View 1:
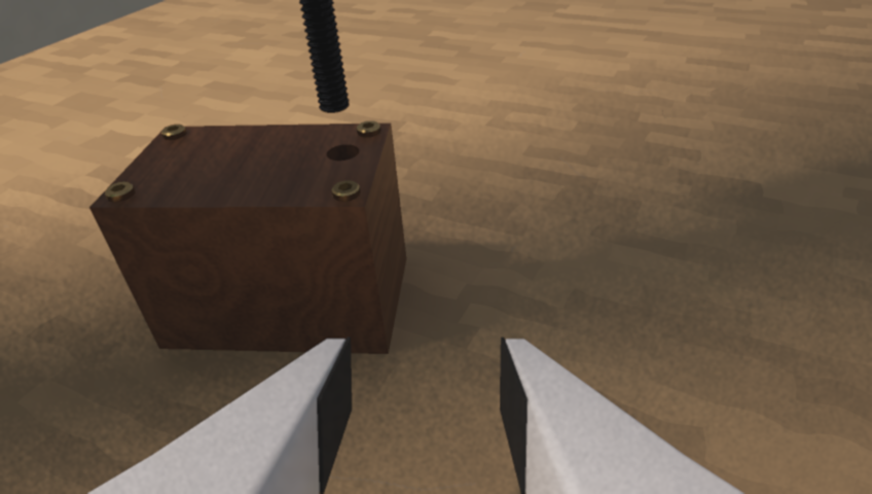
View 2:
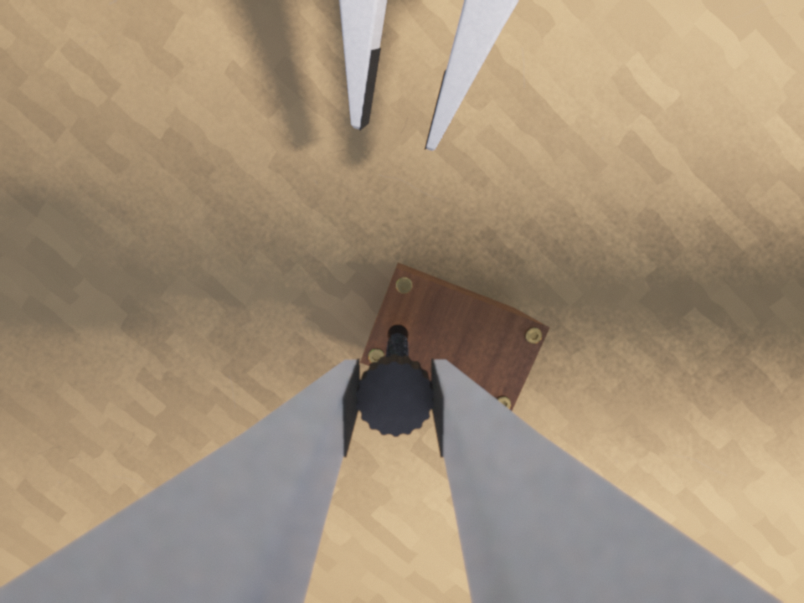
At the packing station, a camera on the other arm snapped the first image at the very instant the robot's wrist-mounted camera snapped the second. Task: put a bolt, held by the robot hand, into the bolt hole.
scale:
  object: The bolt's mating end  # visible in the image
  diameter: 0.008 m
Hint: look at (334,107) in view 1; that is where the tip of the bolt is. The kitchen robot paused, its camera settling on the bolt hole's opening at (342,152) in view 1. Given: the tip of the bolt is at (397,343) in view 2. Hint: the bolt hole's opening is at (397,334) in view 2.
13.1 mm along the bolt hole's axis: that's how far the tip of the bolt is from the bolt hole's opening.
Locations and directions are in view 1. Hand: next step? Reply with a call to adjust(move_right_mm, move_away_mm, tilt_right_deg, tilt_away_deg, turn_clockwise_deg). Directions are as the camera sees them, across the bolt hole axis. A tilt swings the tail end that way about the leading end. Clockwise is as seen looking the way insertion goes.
adjust(0.1, -0.1, 0, 0, 0)
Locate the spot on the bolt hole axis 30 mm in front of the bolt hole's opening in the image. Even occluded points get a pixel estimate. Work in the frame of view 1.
(323,40)
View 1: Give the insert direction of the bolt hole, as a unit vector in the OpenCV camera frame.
[0.06, 0.79, 0.61]
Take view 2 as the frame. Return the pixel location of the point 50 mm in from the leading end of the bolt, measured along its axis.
(395,392)
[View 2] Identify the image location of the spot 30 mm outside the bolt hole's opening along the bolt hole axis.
(396,355)
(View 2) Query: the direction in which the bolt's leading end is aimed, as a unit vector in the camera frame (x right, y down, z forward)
[0.00, -0.14, 0.99]
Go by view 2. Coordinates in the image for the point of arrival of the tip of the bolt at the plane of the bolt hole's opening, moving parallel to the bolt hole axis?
(398,335)
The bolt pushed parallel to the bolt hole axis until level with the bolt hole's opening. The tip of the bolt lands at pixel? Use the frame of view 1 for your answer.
(342,152)
